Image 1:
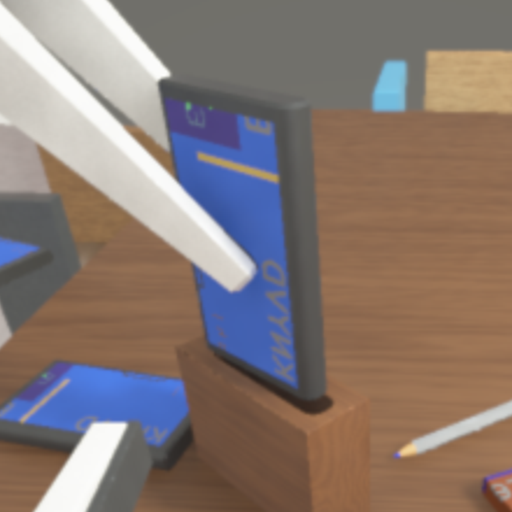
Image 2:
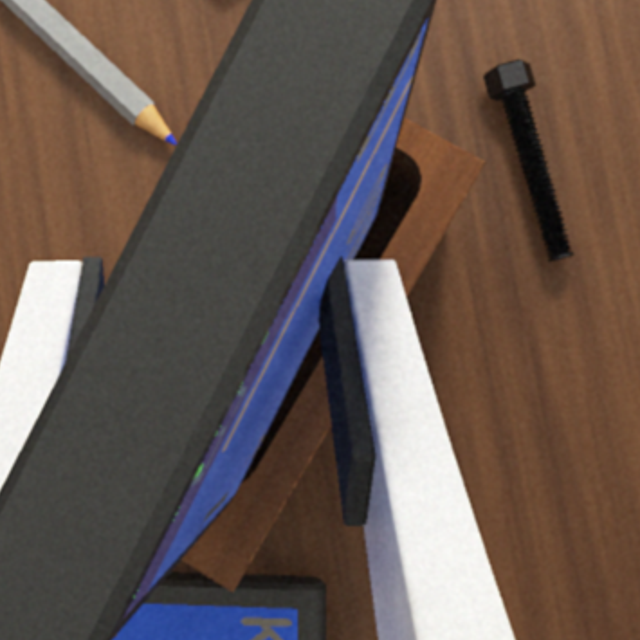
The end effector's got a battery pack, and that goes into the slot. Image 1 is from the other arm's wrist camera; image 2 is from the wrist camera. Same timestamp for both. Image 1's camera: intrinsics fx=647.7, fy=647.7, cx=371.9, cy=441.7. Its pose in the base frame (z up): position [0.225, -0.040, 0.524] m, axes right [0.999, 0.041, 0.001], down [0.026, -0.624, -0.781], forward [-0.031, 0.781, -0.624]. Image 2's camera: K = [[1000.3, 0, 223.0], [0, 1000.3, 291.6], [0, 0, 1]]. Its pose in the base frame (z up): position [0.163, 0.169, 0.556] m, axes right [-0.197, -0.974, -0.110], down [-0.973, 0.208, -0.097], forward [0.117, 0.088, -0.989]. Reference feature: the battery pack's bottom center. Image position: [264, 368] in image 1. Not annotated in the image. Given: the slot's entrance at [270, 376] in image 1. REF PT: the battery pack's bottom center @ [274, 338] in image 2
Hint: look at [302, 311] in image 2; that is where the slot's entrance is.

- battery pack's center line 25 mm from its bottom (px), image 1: [256, 311]
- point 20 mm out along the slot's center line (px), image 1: [265, 331]
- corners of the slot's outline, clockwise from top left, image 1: [208, 352], [235, 340], [340, 403], [312, 418]
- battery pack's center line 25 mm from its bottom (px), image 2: [265, 329]
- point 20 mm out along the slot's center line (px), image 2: [297, 301]
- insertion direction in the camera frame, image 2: [0.11, 0.10, 0.99]
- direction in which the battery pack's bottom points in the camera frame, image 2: [0.11, 0.09, 0.99]
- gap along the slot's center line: 0.2 mm
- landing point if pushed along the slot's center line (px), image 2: [274, 338]
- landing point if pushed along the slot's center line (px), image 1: [264, 368]
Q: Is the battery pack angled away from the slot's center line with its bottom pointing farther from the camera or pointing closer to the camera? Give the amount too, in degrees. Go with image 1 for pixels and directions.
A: 0.2° farther
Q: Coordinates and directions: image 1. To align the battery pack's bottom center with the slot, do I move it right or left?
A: right
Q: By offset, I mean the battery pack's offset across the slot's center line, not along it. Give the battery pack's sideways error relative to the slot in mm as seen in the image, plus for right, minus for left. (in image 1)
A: -2.1 mm
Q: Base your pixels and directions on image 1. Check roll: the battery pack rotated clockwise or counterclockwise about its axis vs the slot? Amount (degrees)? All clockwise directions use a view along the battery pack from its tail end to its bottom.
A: 3.8° counterclockwise
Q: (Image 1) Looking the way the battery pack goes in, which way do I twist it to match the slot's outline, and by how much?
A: Clockwise, 3.8°
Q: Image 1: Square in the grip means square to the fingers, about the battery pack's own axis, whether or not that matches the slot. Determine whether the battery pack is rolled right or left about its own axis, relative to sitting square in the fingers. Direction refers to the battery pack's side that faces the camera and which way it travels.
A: left
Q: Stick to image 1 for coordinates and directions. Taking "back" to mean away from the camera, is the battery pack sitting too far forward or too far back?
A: too far back
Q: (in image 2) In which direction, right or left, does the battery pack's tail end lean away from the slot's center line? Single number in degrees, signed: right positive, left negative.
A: 0.3
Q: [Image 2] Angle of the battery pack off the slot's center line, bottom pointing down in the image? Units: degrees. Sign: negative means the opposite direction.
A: -0.2
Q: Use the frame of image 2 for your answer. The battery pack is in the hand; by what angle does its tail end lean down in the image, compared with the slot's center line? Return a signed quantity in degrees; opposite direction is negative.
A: 0.2
